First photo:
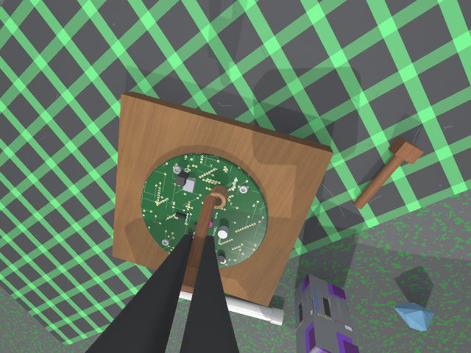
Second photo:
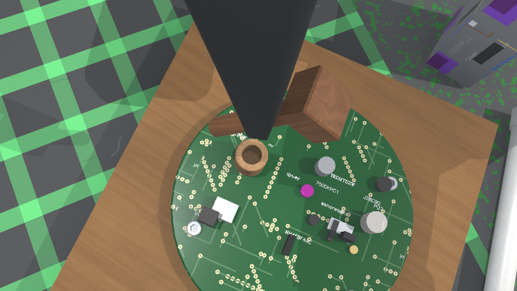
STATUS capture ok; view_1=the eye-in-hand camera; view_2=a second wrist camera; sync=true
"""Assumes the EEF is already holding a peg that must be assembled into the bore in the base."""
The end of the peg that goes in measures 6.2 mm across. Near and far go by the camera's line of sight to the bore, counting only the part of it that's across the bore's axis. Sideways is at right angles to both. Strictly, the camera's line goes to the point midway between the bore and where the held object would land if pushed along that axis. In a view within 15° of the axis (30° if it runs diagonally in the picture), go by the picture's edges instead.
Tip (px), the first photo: [210, 197]
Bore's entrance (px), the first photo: [216, 201]
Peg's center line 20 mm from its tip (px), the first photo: [201, 231]
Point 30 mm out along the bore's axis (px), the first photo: [203, 227]
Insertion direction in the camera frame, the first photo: [0.19, -0.41, 0.89]
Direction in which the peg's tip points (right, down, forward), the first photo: [0.19, -0.82, 0.54]
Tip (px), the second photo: [217, 126]
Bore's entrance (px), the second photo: [251, 154]
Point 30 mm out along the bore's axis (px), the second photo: [260, 131]
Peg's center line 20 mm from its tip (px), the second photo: [255, 118]
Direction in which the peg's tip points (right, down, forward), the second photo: [-0.59, 0.07, 0.80]
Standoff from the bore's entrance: 20 mm
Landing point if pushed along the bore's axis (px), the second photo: [216, 143]
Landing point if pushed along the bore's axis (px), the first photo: [218, 182]

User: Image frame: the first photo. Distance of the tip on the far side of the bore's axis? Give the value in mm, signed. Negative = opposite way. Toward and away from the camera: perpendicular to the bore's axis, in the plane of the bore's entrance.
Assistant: -12

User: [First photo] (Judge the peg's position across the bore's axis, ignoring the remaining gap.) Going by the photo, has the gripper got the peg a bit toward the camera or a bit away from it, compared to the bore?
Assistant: A bit toward the camera, 12 mm.

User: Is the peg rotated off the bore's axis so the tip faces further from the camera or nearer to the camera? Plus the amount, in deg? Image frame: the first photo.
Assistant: 30 degrees nearer
